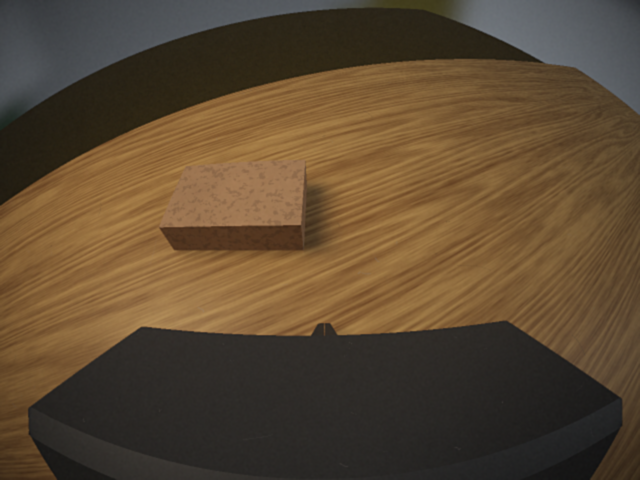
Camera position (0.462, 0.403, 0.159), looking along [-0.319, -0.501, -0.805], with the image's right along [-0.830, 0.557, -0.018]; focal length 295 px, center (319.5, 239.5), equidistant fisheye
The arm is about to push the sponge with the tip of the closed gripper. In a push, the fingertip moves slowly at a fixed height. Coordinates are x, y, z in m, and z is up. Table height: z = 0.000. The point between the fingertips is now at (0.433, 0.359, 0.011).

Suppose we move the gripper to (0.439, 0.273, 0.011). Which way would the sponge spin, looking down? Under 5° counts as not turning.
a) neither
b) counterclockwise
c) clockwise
a
